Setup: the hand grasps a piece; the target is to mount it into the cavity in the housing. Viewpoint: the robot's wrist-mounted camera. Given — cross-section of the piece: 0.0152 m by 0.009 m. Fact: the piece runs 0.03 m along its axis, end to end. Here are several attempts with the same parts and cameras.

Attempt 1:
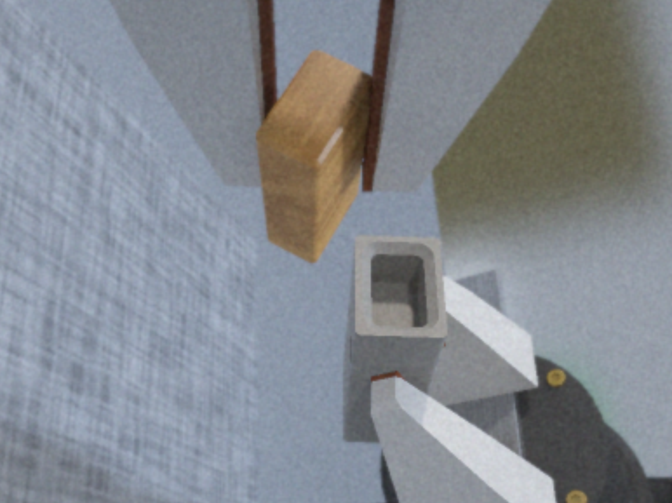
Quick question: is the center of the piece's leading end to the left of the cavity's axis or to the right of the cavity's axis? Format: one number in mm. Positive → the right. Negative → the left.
-16.0

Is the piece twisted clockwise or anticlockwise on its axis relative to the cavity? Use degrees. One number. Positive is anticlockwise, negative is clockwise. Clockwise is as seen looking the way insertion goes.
-27

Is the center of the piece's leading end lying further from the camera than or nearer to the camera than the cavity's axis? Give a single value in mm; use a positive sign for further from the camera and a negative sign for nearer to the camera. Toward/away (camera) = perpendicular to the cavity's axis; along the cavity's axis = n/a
-2.6

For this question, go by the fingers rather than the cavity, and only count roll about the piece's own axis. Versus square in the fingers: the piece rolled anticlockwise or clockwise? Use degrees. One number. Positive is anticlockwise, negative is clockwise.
-27

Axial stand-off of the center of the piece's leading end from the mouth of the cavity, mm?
19.5 mm

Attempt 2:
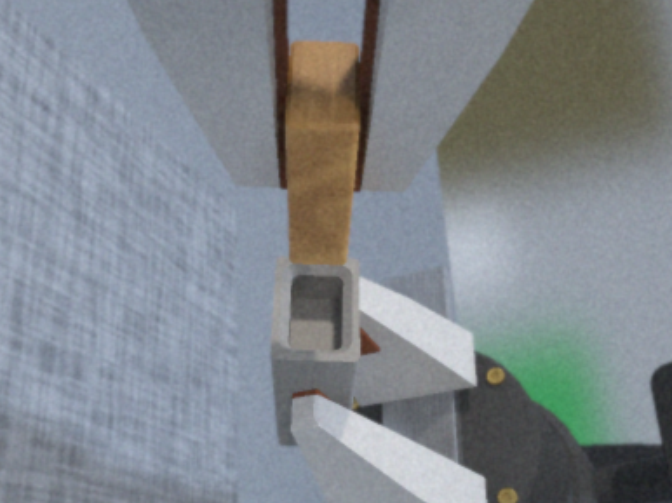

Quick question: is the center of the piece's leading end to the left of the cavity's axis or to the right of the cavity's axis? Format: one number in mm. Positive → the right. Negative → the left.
0.0

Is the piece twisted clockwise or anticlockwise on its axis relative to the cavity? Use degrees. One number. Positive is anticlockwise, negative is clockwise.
0

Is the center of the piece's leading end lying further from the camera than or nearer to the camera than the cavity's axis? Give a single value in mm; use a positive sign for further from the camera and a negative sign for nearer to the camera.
0.0

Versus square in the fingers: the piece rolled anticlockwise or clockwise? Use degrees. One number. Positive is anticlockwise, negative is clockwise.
0

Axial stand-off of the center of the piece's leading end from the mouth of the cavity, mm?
25.5 mm

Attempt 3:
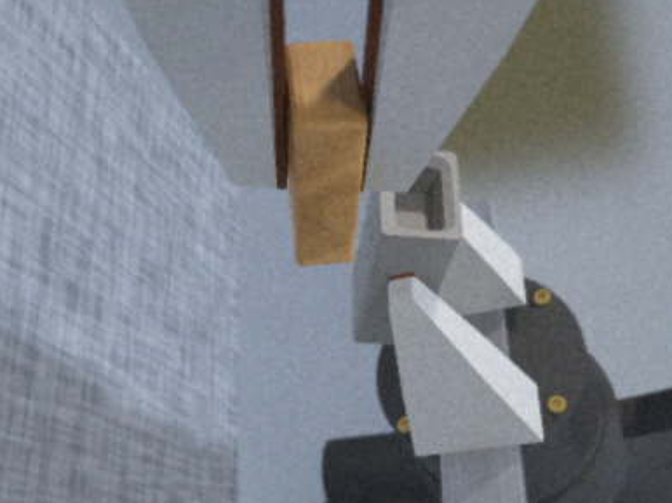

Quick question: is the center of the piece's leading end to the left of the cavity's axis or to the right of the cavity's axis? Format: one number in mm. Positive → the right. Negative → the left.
-16.0

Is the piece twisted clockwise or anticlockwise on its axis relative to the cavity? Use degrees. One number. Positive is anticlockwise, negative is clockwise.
8

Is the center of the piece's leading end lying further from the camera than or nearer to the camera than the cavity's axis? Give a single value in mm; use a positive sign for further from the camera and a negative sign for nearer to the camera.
-30.0

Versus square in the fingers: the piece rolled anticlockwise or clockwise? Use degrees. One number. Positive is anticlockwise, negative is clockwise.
8

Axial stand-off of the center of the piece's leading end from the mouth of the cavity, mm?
21.2 mm

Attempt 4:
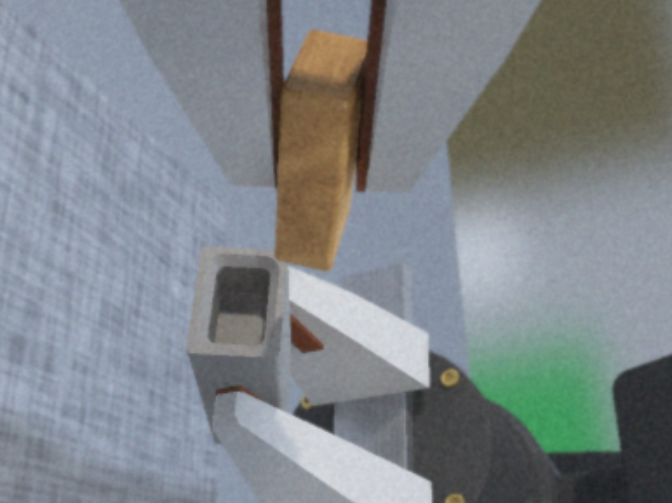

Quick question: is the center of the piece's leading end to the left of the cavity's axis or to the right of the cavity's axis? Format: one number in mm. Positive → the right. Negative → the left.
13.1

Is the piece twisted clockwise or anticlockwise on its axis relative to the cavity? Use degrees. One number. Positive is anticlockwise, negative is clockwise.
-11

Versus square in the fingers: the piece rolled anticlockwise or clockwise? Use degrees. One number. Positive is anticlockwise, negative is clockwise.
-12

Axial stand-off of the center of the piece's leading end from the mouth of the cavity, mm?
20.7 mm

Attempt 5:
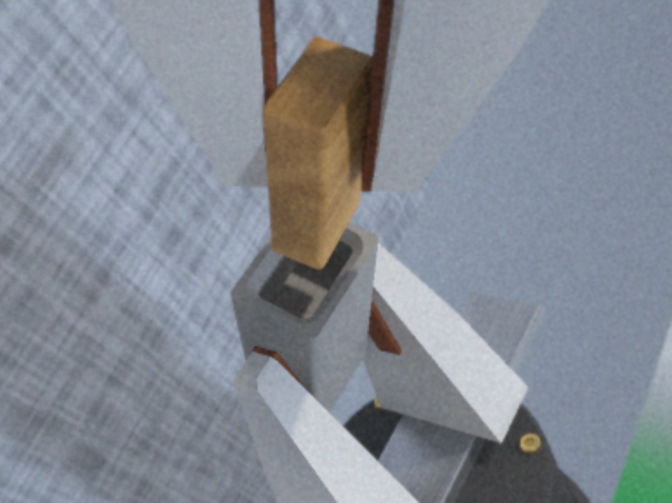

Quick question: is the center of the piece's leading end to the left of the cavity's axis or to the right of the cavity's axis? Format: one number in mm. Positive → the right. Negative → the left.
1.9

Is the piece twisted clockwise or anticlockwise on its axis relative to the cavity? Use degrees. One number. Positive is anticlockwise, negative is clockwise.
4

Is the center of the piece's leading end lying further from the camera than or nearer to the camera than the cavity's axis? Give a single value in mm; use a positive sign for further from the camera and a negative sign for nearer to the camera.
2.9

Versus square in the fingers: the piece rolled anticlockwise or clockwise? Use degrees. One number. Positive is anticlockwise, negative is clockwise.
-24

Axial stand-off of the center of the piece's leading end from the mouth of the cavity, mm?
7.2 mm

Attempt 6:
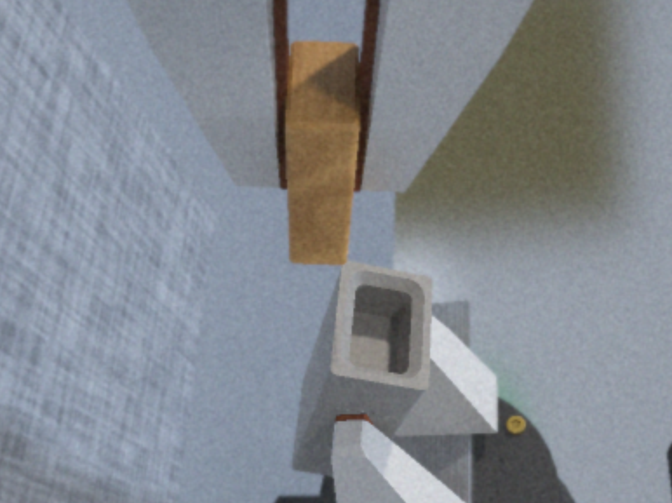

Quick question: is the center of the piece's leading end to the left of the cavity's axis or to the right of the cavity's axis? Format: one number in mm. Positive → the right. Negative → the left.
-15.4

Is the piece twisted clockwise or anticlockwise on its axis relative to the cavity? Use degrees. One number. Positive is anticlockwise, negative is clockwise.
5

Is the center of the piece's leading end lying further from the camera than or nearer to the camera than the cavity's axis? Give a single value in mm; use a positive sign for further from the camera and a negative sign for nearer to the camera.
5.4

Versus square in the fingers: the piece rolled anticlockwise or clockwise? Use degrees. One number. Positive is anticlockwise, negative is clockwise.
0

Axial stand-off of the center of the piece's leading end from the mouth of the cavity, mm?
11.3 mm

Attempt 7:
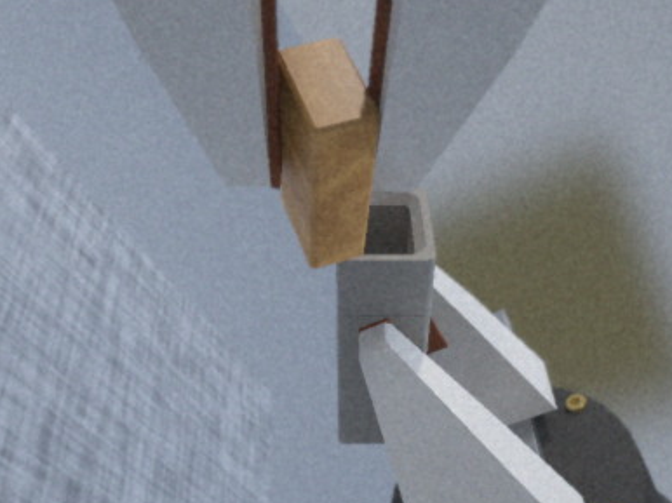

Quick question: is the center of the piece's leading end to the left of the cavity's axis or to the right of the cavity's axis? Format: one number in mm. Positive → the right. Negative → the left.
-10.3

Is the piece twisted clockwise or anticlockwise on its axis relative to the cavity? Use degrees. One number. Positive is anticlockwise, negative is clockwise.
21

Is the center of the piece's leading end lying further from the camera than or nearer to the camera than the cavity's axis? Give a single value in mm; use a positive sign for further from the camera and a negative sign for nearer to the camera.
-10.2

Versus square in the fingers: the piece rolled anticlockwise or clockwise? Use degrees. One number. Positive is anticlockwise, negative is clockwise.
21

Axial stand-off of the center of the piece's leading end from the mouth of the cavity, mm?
5.6 mm

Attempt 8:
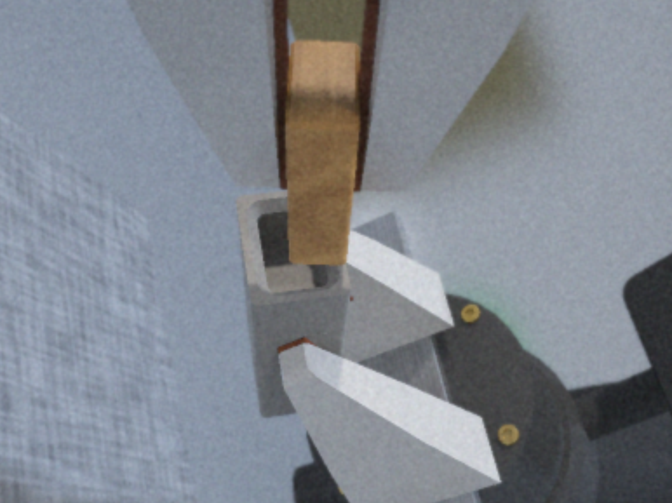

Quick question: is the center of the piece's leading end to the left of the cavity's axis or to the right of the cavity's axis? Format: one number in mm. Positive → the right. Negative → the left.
4.4

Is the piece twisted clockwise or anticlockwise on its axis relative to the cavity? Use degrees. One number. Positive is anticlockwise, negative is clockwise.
-11

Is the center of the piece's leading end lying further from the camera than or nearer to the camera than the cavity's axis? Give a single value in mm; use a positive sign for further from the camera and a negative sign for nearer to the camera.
-1.3

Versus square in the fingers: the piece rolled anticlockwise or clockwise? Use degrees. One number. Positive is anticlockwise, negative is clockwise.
0

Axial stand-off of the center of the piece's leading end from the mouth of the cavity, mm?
6.5 mm
